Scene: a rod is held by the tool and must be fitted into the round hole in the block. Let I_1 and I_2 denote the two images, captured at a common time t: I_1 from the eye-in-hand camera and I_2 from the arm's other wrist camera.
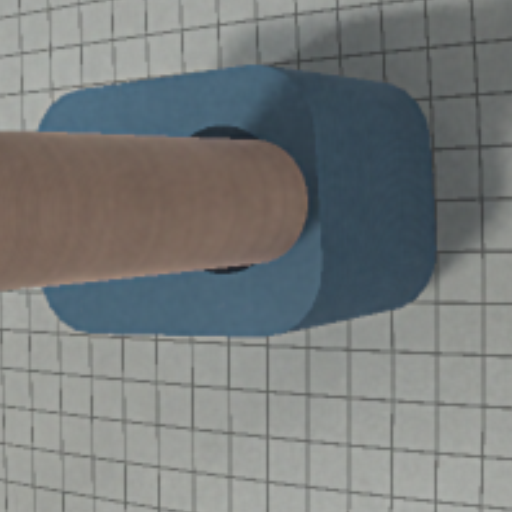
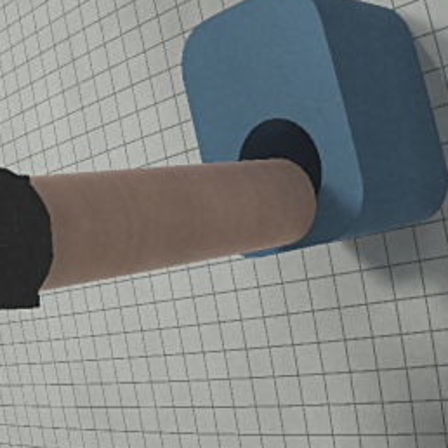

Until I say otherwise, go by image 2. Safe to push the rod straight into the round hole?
Not yet. Shift the rod 7.3 mm up in the image. Then guide it straight in.
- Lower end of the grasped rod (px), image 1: (254, 201)
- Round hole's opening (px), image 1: (221, 199)
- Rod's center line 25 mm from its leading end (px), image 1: (163, 205)
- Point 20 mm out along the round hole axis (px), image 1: (149, 201)
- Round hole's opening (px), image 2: (278, 171)
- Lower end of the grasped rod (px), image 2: (280, 201)
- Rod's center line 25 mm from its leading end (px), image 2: (210, 210)
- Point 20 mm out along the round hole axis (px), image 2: (223, 175)
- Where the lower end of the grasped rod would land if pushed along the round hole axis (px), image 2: (282, 201)
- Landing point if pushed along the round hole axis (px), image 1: (257, 201)
